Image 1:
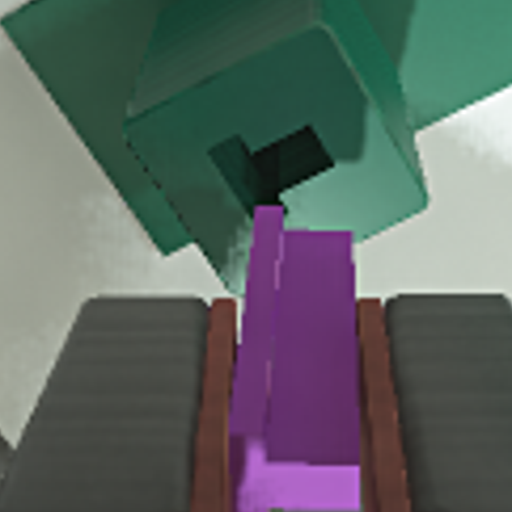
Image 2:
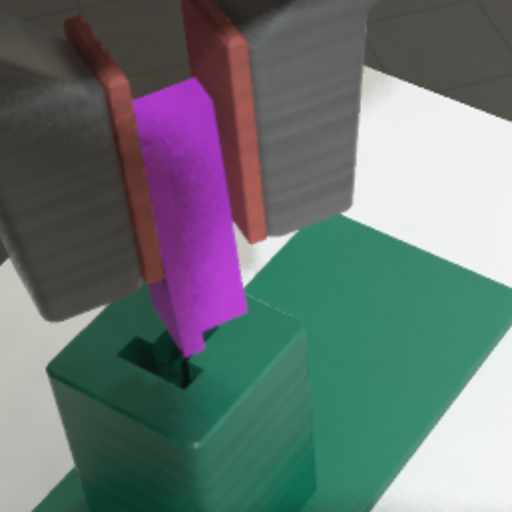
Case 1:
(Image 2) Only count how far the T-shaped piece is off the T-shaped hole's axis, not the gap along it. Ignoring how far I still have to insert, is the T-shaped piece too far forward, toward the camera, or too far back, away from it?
It's too far forward.

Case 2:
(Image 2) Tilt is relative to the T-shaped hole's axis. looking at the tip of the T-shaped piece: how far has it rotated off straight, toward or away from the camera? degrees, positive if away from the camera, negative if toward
+2°

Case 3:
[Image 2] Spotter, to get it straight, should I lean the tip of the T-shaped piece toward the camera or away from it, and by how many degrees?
Toward the camera, 2°

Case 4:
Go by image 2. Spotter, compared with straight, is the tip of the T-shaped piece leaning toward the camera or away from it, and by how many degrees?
Away from the camera, 2°

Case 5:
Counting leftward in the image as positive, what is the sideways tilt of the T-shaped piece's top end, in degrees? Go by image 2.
2°

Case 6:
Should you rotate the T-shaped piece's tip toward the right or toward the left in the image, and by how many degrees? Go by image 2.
Toward the left, 2°

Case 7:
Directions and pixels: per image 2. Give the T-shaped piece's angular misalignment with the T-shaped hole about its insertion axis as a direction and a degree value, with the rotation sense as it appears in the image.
clockwise 29 deg

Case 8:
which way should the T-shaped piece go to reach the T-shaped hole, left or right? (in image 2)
left

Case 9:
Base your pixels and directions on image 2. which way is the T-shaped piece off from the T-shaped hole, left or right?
right

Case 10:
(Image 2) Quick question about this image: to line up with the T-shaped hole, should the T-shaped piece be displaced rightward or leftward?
It should be displaced leftward.
